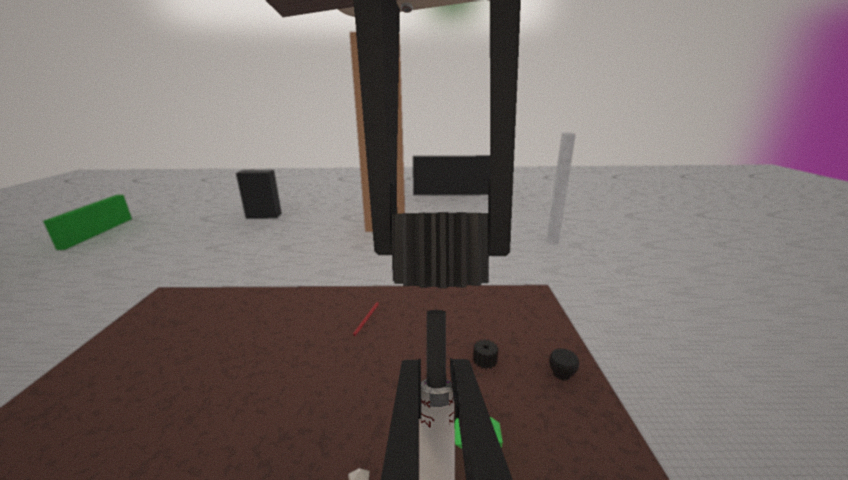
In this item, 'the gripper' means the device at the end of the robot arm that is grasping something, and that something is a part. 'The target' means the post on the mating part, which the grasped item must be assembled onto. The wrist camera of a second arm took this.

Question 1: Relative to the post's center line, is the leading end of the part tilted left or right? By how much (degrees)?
0.0°
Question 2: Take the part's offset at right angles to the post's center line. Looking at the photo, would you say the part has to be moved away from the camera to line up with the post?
Yes
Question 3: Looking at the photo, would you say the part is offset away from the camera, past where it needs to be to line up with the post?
No
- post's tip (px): x=436, y=311
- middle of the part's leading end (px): x=440, y=280
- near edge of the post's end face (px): x=436, y=314
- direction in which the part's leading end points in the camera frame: [0.01, 1.00, 0.03]
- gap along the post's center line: 11.7 mm
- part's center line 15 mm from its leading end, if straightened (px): x=440, y=238
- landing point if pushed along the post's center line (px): x=440, y=313
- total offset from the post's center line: 2.9 mm
